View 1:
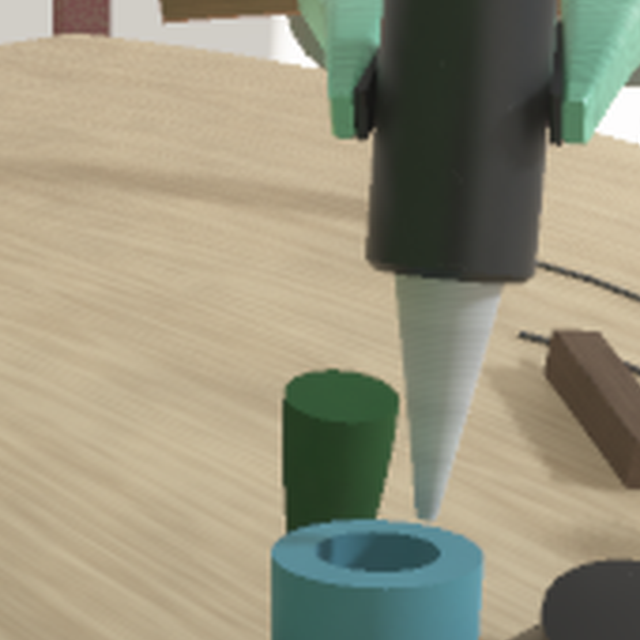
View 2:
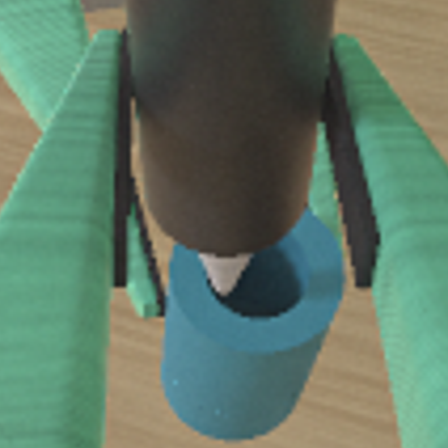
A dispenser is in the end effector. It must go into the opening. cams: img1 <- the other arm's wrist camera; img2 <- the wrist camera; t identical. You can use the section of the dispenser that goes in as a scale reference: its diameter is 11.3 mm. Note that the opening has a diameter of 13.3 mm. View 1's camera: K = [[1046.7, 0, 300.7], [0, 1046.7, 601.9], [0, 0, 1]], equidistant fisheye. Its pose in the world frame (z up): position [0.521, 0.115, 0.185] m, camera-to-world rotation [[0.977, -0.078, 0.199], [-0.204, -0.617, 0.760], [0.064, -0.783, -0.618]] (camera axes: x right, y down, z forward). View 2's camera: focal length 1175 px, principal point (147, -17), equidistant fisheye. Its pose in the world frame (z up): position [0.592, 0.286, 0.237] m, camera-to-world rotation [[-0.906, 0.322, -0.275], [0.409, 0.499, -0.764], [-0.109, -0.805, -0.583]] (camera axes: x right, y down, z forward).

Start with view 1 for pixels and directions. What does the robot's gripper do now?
Tilt the dispenser's tail end 4° to the left, pivoting on its tip. Shift the dispenser 5.0 mm to the left and 2.8 mm nearer to the camera. Then guide it straight in.
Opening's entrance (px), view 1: (377, 550)
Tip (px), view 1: (426, 517)
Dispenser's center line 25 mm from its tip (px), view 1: (448, 282)
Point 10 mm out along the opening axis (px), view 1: (379, 457)
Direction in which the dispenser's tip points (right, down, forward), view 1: [-0.06, 0.92, 0.38]
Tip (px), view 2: (223, 285)
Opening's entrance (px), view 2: (258, 270)
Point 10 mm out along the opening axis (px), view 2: (266, 236)
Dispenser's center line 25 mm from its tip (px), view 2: (226, 189)
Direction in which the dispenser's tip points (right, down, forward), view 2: [0.04, 0.62, 0.78]
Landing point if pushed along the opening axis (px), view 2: (222, 295)
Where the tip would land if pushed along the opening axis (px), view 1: (425, 544)
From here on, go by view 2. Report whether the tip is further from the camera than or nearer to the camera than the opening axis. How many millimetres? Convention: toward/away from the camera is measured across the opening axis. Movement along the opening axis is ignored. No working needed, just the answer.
4.3 mm nearer
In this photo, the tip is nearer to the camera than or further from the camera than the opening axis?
Nearer
